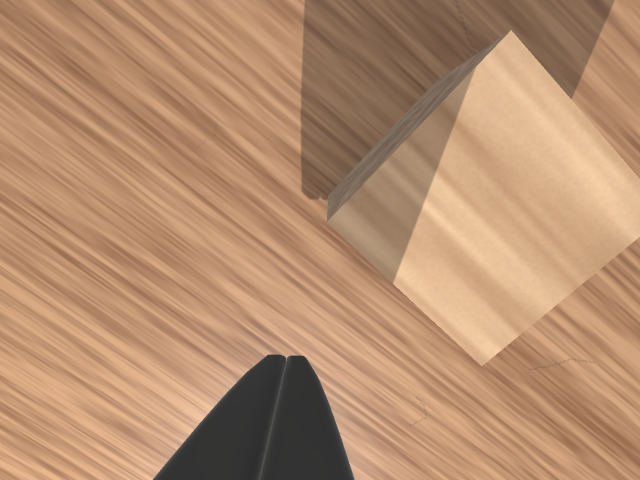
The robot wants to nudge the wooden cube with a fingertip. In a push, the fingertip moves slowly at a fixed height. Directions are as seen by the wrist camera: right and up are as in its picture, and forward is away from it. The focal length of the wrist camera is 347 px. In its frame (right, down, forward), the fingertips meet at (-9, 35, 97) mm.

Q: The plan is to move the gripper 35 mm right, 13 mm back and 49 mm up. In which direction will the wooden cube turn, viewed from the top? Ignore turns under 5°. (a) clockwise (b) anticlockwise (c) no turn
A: a
